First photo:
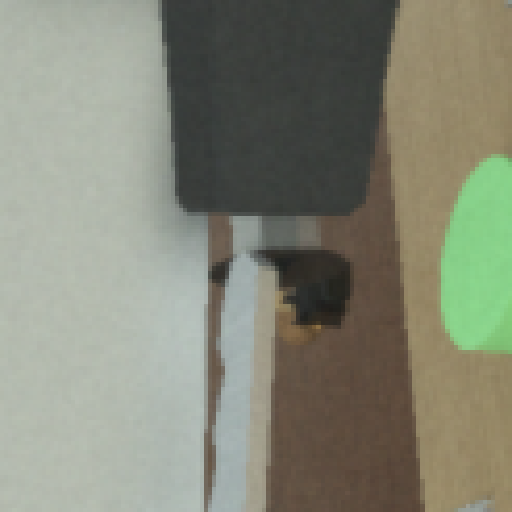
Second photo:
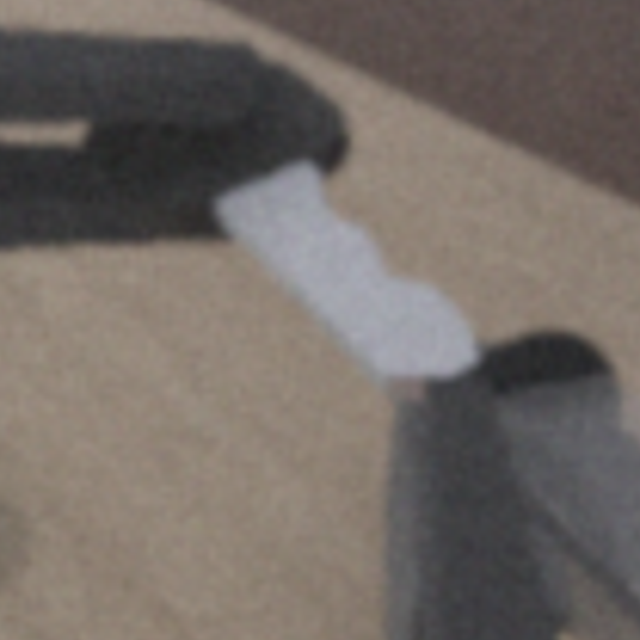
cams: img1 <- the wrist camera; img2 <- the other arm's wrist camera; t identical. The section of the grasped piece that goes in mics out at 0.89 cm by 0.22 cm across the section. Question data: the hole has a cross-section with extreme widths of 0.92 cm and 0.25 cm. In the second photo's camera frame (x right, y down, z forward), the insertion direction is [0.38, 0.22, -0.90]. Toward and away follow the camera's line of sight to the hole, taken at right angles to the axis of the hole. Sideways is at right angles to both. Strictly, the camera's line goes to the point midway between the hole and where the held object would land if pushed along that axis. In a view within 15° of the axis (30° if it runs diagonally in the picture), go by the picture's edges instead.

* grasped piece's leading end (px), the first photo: (247, 258)
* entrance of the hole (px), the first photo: (276, 270)
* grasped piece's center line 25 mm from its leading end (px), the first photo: (233, 488)
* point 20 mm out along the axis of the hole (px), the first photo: (288, 447)
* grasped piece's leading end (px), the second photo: (464, 381)
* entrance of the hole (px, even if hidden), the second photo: (531, 430)
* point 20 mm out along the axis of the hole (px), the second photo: (409, 320)
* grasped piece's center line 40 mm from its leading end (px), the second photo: (224, 151)
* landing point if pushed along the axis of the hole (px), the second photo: (466, 384)
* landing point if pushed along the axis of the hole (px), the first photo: (247, 254)
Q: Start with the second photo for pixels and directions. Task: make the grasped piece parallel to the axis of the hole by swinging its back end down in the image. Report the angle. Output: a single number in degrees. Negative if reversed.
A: 1
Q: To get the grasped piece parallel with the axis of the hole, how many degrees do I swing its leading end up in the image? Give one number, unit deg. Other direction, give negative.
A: 1
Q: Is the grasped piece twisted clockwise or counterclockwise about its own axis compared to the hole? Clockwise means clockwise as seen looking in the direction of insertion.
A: clockwise
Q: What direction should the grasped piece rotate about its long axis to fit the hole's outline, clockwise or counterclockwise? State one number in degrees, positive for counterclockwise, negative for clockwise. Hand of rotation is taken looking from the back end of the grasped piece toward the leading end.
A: 15
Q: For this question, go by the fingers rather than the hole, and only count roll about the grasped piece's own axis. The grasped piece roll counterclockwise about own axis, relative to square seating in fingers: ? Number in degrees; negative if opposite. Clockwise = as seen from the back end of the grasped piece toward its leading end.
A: -15
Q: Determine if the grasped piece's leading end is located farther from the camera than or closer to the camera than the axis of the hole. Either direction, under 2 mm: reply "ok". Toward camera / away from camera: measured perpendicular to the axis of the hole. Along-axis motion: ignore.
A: closer
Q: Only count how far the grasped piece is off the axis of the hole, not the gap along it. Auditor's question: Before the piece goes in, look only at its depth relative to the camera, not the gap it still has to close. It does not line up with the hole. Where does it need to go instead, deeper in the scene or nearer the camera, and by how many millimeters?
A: Deeper in the scene, 6.8 mm
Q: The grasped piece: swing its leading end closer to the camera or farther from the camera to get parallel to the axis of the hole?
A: closer
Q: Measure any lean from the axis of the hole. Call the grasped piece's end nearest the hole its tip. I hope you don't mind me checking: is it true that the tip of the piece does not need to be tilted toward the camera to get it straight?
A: No
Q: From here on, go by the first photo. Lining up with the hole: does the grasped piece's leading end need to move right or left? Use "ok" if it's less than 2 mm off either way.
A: right
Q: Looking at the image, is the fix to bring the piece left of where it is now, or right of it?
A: The fix is to bring it right.
